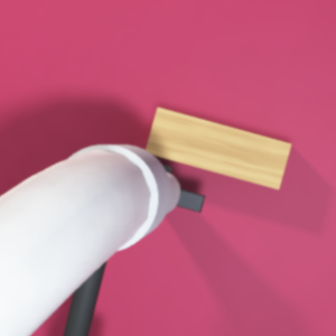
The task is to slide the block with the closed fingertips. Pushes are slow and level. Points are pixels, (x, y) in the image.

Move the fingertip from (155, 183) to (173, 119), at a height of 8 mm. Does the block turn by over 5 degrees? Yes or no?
Yes
